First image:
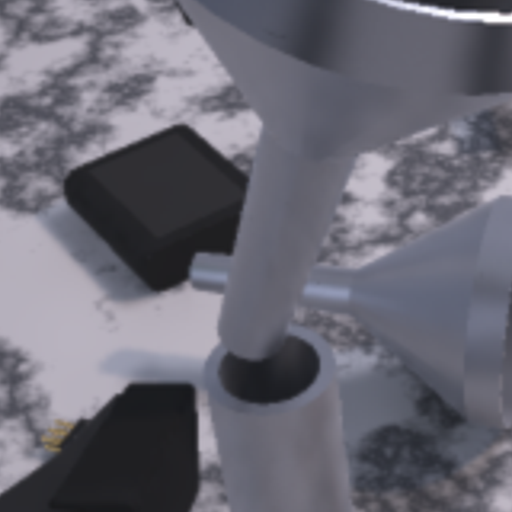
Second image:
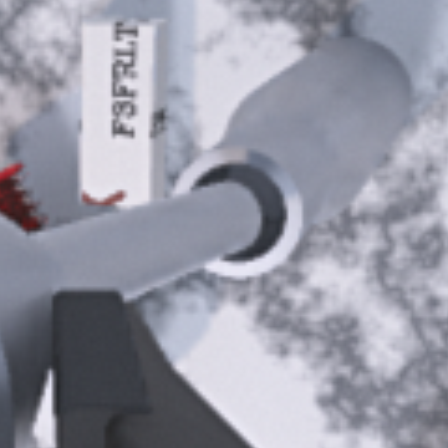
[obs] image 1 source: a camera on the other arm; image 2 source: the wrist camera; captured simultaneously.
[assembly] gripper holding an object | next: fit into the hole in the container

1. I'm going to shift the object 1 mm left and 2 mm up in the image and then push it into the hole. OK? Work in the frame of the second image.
No. That move goes the wrong way. Swing the object's back end 21° right, pivoting on its tip. Move the object 1 mm left and 2 mm down in the image. Then push it straight in.
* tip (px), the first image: (250,331)
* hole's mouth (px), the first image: (269,367)
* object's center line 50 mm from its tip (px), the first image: (317,115)
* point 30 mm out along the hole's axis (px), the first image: (247,225)
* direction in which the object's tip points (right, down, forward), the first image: [-0.26, 0.56, 0.79]
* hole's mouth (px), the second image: (235,213)
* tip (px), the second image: (231,215)
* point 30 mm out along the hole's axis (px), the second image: (191,258)
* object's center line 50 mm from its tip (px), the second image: (22,290)
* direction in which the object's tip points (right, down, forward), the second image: [0.67, -0.23, 0.71]
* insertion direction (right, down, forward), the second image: [0.36, -0.26, 0.90]
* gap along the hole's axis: 9 mm
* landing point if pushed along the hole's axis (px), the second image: (243,203)
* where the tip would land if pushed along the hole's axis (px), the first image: (257,371)
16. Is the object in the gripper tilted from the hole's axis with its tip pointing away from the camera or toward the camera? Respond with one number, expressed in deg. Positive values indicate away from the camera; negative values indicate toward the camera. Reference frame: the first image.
14
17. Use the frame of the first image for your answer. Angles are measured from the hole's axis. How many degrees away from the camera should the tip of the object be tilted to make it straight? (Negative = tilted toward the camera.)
-14°
